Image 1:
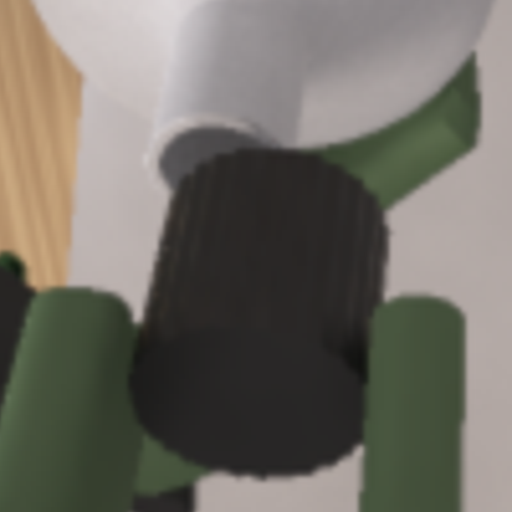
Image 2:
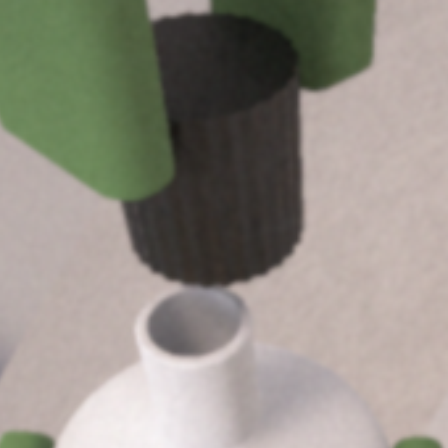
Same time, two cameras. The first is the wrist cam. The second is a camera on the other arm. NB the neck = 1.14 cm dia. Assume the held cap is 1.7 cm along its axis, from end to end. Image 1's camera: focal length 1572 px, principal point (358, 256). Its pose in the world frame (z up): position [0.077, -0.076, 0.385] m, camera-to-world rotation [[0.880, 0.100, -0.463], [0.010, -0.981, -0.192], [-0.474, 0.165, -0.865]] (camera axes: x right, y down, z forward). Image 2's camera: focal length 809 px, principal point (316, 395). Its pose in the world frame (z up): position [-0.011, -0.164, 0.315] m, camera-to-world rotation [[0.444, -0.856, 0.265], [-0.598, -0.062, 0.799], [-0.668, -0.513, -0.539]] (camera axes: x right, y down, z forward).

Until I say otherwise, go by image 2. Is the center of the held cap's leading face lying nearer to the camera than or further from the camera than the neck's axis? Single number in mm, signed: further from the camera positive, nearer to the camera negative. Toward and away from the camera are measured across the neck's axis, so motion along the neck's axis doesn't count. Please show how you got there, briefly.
Image 2: leading end at (217, 227), neck at (194, 322)
Image 1: leading end at (278, 229), neck at (219, 170)
Let g be the gap along the axis, d the offset away from image 2's camera, and s the offset to the right in image 2
s ≈ 3.5 mm
In image 2 it looks 8.4 mm out along the axis: 0.71 g + 0.71 d - 0.02 s = 8.4
In image 1 it looks 3.4 mm out along the axis: 0.7 g - 0.66 d + 0.29 s = 3.4
Solving: g = 7.5 mm, d = 4.4 mm
Answer: 4.4

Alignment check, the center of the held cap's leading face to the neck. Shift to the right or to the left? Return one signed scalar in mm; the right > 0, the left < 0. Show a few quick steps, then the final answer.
Leading end at (217, 227), neck at (194, 322)
Gap along the axis ≈ 7.6 mm
Pushed straight on, it lands at (224, 286)
Its miss has a component of 35.6 px to the right
Scale that way ≈ 10.07 px/mm
Offset = 35.6 / 10.07 = 3.5 mm
Answer: -3.5
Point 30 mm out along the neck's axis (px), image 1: (160, 490)
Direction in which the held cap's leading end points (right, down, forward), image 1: [0.08, -0.72, 0.69]
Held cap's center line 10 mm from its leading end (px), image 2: (204, 134)
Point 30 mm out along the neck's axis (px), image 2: (141, 18)
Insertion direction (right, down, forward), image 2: [0.00, 0.63, 0.78]
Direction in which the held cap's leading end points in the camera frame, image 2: [0.01, 0.62, 0.78]
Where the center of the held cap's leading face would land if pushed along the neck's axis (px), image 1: (288, 158)

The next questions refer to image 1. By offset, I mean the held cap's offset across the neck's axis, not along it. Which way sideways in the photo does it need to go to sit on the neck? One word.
left

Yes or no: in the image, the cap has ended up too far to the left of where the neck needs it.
No
